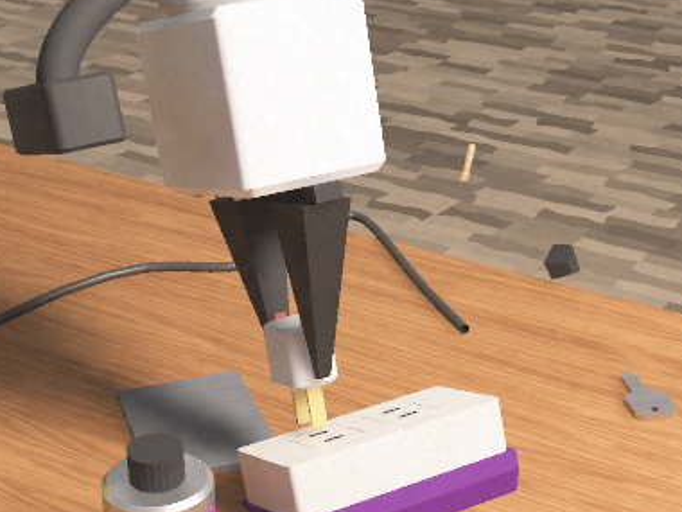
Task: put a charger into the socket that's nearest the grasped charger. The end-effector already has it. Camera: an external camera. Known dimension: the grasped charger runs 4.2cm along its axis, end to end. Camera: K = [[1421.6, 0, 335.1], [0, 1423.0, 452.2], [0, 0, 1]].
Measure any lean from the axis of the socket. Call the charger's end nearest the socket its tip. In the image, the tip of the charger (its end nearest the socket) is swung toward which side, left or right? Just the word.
left
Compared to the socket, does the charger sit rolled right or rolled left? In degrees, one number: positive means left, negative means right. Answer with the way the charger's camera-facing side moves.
0.2
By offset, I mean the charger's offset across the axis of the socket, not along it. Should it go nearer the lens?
Yes
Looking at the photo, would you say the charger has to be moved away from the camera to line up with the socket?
No
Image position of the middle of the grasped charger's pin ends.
(312, 425)
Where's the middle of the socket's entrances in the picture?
(325, 436)
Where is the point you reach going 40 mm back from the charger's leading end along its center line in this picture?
(295, 325)
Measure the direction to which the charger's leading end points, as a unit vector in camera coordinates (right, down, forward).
[0.15, 0.95, 0.28]
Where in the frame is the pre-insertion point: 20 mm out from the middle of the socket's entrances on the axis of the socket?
(315, 385)
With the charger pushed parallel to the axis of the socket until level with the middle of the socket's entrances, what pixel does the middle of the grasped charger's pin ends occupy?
(313, 431)
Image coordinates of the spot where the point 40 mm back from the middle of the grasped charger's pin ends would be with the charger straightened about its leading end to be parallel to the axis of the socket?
(292, 325)
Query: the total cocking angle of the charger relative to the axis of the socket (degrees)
2.5°
